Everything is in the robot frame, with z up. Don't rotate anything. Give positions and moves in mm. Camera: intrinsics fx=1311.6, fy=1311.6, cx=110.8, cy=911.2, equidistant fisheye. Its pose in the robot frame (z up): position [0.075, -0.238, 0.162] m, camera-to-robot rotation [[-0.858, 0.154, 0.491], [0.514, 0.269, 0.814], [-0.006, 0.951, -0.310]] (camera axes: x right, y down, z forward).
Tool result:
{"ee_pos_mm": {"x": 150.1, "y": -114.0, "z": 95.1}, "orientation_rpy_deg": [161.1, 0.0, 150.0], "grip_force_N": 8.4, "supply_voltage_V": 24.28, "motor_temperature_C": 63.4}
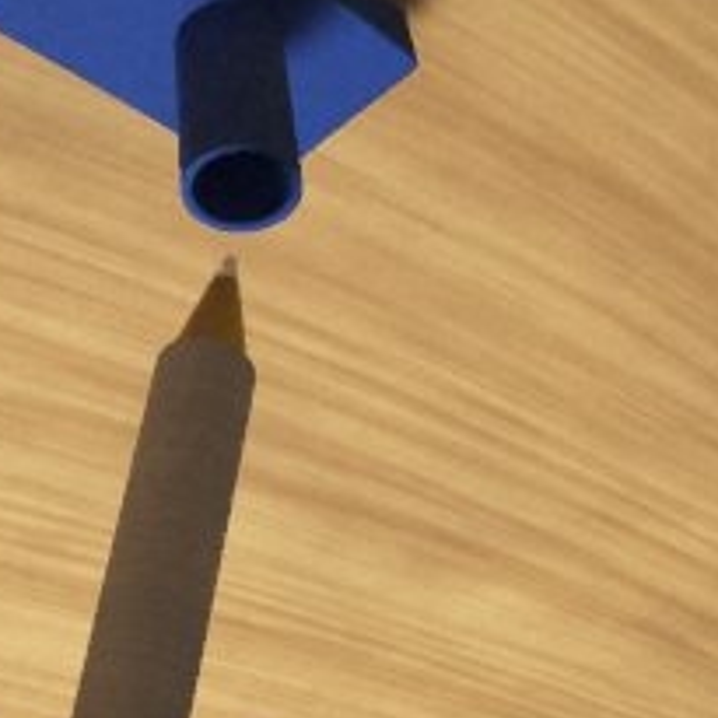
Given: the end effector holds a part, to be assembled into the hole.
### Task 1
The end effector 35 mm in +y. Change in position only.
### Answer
{"x": 0.0, "y": 35.0, "z": 0.0}

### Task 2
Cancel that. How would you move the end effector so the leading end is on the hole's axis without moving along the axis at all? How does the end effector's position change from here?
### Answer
{"x": -4.8, "y": -4.8, "z": 0.0}
